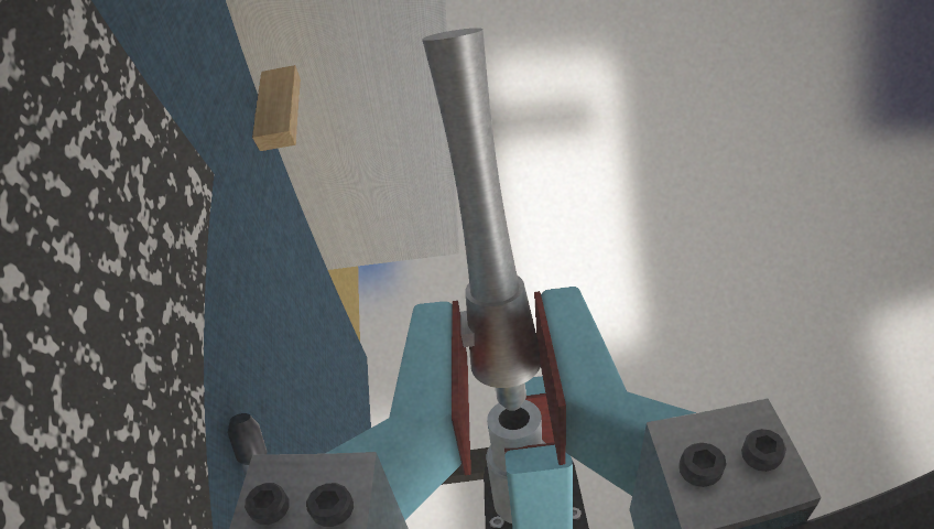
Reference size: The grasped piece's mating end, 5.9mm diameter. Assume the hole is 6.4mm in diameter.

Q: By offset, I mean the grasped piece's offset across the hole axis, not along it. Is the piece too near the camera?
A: Yes

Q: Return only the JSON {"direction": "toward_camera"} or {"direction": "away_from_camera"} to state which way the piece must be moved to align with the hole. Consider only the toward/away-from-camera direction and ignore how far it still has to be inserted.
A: {"direction": "away_from_camera"}

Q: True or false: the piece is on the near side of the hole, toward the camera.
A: True

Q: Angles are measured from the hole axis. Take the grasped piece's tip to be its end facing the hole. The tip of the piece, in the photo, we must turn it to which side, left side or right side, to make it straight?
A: left
